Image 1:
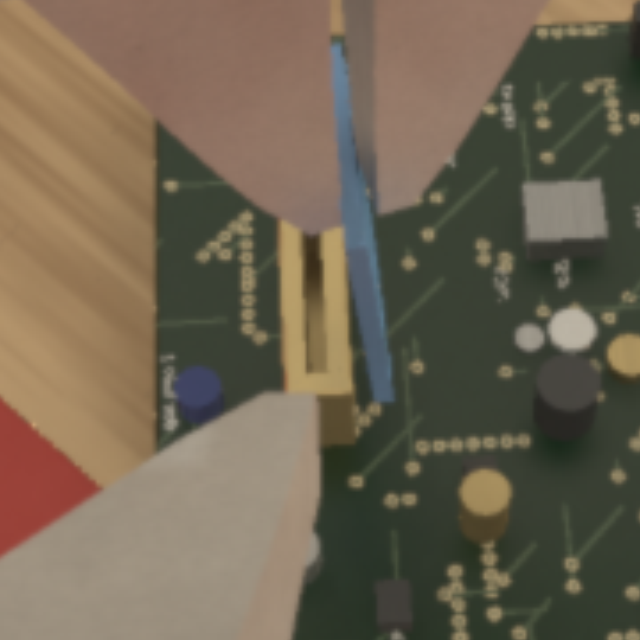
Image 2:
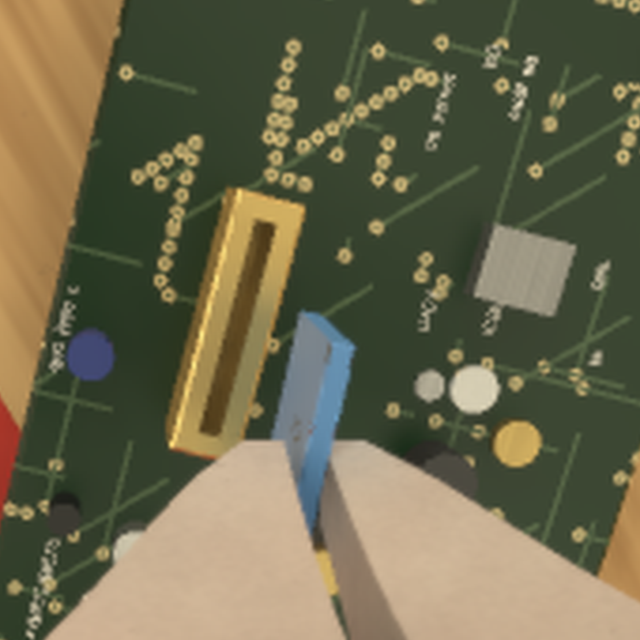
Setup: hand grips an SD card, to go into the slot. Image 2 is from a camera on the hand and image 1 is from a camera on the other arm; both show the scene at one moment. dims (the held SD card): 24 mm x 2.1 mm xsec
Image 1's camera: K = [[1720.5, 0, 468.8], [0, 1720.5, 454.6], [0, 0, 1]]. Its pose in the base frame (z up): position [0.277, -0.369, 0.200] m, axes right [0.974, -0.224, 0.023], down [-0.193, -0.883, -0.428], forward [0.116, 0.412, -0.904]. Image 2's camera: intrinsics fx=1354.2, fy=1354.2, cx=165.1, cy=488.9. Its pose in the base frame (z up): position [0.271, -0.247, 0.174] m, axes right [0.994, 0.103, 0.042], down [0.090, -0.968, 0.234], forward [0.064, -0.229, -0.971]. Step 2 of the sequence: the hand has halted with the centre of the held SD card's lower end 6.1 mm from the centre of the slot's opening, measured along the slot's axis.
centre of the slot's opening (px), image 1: (313, 282)
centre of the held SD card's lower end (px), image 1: (373, 309)
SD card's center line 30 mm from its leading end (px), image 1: (345, 154)
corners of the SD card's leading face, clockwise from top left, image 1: (353, 222), (371, 220), (394, 401), (375, 403)
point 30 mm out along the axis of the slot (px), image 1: (295, 131)
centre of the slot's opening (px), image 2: (237, 330)
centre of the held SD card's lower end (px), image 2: (285, 421)
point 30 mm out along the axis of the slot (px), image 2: (268, 370)
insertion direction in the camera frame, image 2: [-0.04, -0.23, 0.97]
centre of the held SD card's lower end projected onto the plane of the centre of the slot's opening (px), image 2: (278, 411)
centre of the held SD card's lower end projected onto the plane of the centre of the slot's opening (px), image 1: (375, 335)
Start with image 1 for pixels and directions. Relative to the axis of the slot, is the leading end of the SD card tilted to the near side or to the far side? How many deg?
0°
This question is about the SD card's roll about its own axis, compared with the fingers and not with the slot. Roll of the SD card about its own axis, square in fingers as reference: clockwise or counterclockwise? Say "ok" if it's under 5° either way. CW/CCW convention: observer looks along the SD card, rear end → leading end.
clockwise
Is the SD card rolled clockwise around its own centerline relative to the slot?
no
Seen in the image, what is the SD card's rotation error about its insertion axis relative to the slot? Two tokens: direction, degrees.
anticlockwise 3
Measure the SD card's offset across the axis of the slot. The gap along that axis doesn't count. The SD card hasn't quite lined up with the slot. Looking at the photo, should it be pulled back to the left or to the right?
It should be pulled back to the left.
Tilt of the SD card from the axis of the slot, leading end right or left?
right
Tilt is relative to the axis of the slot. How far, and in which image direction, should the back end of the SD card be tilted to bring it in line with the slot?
4° to the right
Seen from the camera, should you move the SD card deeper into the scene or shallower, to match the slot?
Deeper
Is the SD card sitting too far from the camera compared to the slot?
No
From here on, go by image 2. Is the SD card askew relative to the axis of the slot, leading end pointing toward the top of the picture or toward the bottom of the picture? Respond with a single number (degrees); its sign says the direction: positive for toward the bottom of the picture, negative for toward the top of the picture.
1
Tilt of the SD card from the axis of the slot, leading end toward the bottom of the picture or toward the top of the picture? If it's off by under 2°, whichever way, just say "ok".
ok
